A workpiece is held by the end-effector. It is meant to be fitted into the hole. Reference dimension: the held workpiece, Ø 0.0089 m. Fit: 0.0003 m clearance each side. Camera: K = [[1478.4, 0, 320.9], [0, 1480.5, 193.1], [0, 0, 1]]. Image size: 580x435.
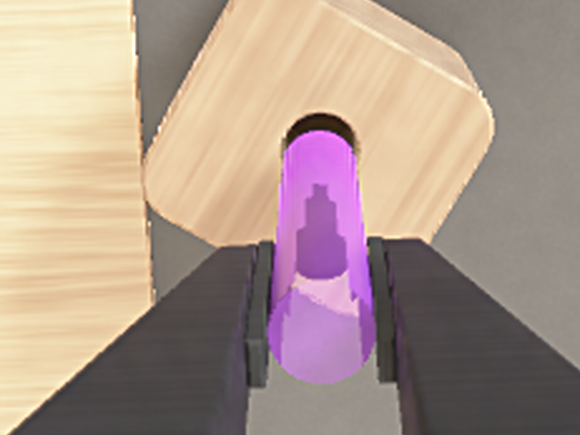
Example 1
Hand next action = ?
It's lined up and straight, so push it straight in.
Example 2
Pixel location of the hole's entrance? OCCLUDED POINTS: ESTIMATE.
[320, 150]
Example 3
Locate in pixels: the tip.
[319, 165]
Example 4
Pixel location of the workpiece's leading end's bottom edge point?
[319, 197]
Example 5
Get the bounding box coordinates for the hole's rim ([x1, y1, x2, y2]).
[282, 113, 358, 187]
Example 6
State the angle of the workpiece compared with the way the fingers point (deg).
0
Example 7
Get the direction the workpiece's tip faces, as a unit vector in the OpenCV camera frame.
[0.00, -0.26, 0.97]
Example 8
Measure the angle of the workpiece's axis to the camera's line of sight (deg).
14
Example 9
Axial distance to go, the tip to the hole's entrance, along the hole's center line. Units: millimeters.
Hard to tell when looking along the axis: probably 0 to 11 mm. A look from the side would help.
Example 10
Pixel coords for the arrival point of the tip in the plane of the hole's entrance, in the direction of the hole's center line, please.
[319, 151]
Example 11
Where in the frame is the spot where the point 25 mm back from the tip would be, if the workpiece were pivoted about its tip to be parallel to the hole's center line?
[319, 223]
